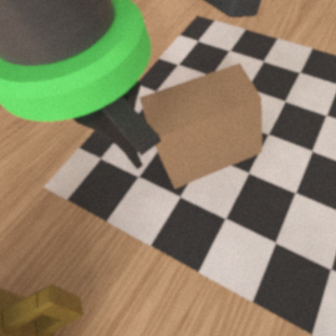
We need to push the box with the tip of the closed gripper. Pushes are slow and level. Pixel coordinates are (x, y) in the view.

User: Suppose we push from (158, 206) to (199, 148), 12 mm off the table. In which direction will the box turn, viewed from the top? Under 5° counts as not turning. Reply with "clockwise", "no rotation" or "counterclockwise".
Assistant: clockwise
